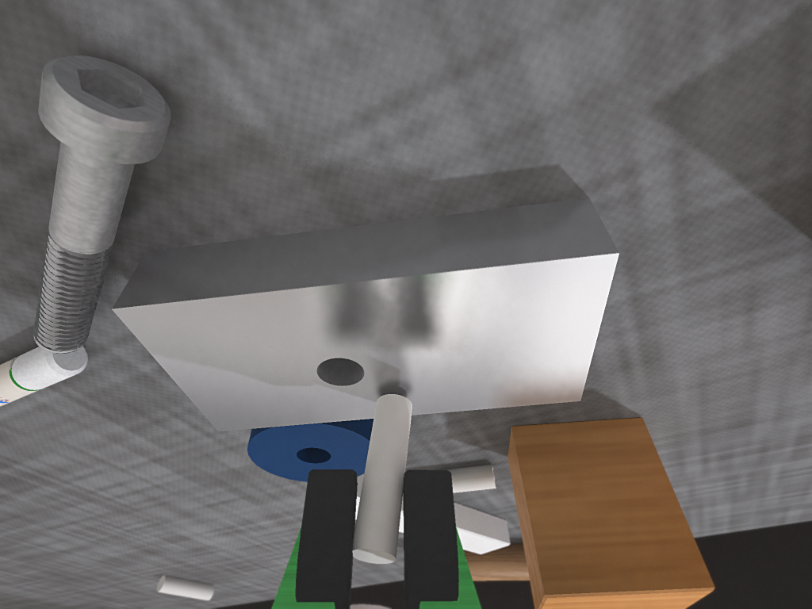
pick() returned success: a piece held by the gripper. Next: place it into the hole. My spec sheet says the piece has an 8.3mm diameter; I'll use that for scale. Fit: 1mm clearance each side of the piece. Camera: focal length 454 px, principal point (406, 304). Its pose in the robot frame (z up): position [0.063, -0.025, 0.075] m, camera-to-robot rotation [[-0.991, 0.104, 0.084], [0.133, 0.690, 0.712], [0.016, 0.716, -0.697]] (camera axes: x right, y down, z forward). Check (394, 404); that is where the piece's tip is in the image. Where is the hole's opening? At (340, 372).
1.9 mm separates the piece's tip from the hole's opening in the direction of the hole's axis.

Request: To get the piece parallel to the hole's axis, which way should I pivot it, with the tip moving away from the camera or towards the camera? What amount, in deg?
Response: 0°

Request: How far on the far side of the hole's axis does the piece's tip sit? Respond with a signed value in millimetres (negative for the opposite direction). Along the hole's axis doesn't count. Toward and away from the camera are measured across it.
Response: 9

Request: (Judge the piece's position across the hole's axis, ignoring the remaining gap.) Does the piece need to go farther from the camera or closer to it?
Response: Closer to the camera, by 9 mm.

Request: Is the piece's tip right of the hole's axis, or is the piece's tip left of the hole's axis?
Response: right

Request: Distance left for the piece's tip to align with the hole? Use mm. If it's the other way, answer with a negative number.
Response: 12

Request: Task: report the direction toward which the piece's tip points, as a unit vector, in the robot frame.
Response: [-0.12, 0.03, -0.99]

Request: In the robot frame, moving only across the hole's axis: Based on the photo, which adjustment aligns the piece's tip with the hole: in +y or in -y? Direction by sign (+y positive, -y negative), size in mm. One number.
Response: -11

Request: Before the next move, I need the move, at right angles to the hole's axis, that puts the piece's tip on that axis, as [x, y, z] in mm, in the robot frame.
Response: [10.1, -11.4, 0.0]

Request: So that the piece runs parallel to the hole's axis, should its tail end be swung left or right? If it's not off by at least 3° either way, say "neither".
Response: right

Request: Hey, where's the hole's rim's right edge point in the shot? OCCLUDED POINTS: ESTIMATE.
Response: (364, 373)

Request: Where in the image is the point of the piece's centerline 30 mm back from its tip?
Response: (374, 544)

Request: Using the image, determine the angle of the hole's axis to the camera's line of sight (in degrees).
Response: 55°

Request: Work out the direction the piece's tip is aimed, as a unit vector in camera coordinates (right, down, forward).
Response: [0.10, -0.71, 0.70]

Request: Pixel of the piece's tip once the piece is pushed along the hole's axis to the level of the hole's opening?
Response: (394, 397)

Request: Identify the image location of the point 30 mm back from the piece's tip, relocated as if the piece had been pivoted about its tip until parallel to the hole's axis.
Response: (394, 546)
